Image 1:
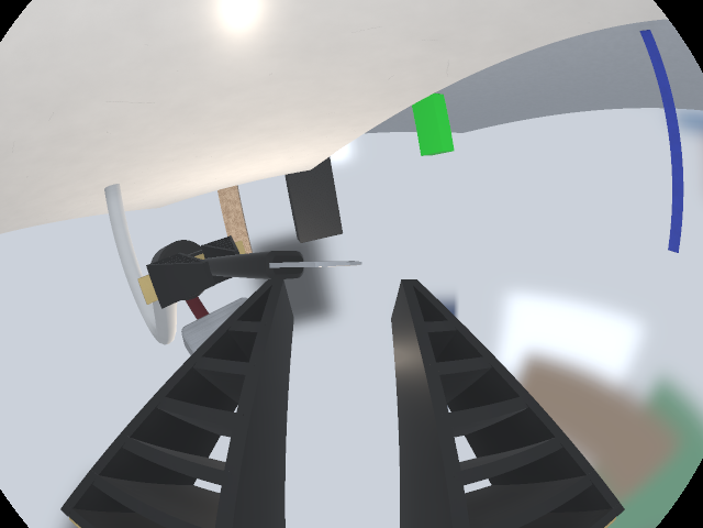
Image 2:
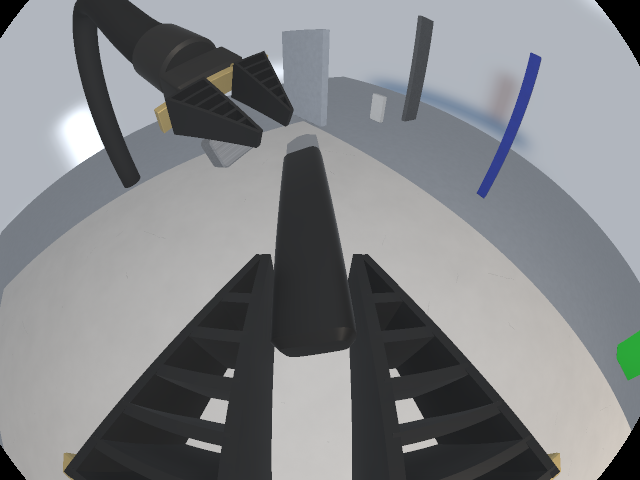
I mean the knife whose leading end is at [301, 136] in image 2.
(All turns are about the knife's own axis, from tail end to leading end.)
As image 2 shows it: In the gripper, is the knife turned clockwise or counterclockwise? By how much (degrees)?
counterclockwise, 18°
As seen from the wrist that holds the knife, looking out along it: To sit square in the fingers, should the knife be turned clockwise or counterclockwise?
clockwise
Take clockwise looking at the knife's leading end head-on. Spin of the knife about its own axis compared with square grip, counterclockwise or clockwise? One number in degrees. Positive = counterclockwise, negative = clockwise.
-18
